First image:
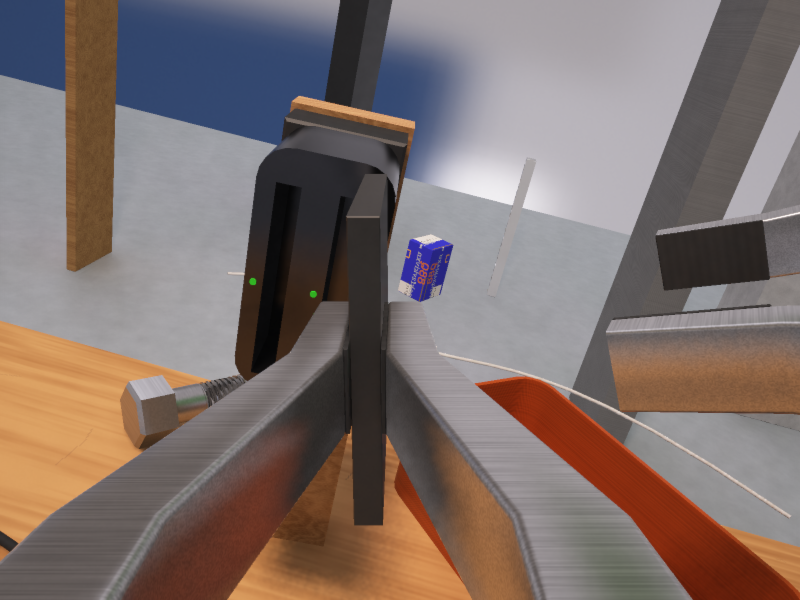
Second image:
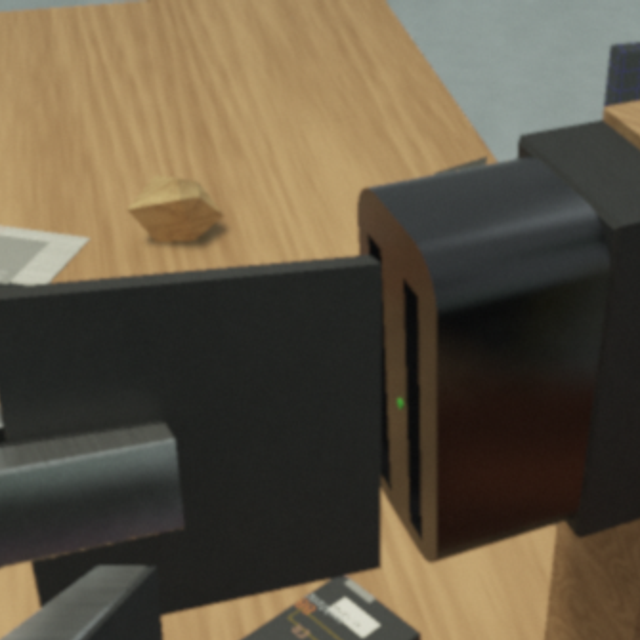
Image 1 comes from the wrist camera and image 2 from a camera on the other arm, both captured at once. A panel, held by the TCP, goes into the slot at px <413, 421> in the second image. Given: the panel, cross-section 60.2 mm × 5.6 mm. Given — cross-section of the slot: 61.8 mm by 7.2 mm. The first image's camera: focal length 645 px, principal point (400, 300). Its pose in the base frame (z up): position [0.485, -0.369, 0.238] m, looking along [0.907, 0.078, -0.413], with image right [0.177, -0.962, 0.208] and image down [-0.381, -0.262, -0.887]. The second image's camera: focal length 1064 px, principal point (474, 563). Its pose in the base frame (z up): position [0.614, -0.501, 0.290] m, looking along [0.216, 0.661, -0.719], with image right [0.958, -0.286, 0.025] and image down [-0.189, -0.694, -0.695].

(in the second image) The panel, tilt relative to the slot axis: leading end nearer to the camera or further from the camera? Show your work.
If it were straight, the panel would be seen about 75° from end-on
It's seen about 70° from end-on
Its back end leans 75 - 70 = 5° nearer to the camera, so its leading end points further from the camera
Final answer: further
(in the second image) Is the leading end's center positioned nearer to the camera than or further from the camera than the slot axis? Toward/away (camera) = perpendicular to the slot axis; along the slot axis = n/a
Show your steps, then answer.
The second image: leading end at (376, 422), slot at (413, 421)
The first image: leading end at (377, 286), slot at (334, 298)
Let g be the gap along the axis, d the offset away from the second image's camera, and s the offset downward in the second image
s ≈ -1.7 mm
In the second image it looks 6.7 mm out along the axis: 0.95 g + 0.3 d = 6.7
In the first image it looks 10.2 mm across the axis (right is positive): -0.7 d + 0.71 s = 10.2
Solving: g = 12.2 mm, d = -16.3 mm
Final answer: nearer
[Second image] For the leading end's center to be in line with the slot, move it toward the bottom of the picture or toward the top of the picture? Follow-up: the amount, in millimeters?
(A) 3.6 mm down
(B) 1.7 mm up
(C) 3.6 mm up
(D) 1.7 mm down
D
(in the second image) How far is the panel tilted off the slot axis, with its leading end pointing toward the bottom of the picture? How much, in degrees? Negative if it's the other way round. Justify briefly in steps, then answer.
Leading end at (376, 422)
30 mm back along its center line: (214, 447)
If it were straight, that would be at (216, 464)
The difference has a component of 16.7 px toward the top of the picture
At about 5.82 px/mm, that's 16.7 / 5.82 = 2.9 mm
Its back end leans asin(2.9 / 30) = 6° that way, so its leading end points toward the bottom of the picture
Final answer: 6
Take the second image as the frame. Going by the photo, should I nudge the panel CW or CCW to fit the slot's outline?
Nudge it 12° CW.
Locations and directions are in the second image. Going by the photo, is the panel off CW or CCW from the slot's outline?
It's off 12° CCW.
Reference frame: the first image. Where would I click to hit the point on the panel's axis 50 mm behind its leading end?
(369, 357)
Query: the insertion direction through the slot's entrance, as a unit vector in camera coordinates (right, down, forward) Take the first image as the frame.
[0.03, -0.42, 0.91]
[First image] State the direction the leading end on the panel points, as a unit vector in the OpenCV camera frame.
[0.00, -0.30, 0.95]
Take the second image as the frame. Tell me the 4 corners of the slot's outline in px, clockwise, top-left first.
(403, 277), (418, 296), (422, 541), (409, 520)
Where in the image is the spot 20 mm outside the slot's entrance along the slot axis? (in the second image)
(319, 446)
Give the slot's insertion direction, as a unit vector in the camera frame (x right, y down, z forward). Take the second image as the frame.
[0.90, -0.29, 0.31]
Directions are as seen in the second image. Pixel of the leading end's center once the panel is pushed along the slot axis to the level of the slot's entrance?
(436, 406)
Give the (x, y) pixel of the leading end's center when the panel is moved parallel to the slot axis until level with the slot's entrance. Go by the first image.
(380, 269)
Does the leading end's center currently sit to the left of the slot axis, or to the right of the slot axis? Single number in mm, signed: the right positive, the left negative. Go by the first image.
11.0
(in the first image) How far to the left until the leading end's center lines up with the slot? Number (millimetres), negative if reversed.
11.0
